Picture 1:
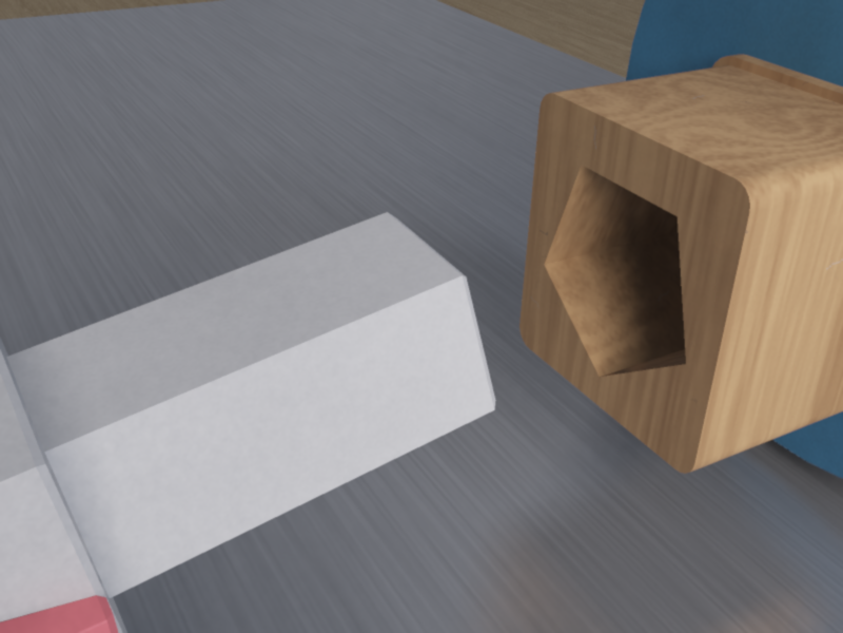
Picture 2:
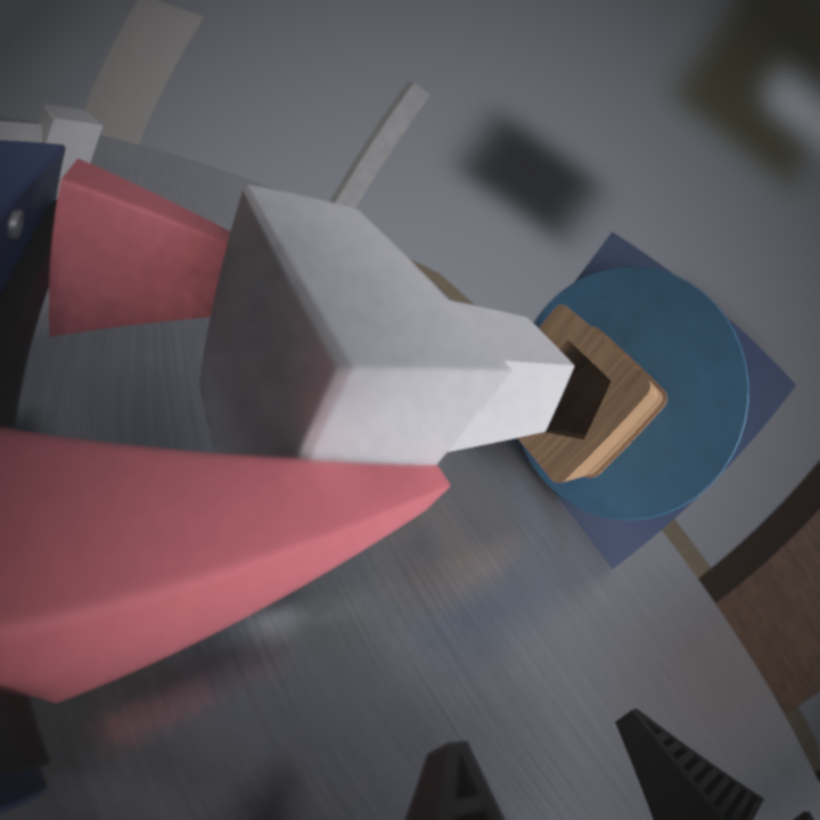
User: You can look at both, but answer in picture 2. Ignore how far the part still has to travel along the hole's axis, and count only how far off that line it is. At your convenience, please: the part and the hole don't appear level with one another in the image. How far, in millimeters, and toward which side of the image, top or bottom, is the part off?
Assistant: Toward the top, 1.3 mm
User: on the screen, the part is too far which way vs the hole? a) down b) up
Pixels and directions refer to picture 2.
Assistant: b
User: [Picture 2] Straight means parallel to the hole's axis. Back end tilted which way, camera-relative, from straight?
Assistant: Away from the camera.
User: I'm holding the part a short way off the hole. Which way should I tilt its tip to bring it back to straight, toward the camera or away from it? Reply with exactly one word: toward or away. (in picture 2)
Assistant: away
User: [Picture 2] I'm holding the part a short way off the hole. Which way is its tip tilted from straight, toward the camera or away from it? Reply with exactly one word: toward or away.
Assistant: toward
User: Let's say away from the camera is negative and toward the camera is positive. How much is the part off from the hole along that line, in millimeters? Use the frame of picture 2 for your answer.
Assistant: +0.6 mm
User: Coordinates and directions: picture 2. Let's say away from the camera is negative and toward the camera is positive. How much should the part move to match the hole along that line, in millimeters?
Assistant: -0.6 mm
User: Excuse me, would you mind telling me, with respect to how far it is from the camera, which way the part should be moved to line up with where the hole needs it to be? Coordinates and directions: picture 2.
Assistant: Farther from the camera
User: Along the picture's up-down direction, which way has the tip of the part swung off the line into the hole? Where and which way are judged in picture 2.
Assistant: Upward
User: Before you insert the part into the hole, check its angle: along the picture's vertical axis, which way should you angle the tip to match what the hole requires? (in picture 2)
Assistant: Down
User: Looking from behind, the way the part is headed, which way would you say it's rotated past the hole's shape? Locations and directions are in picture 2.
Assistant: Clockwise.
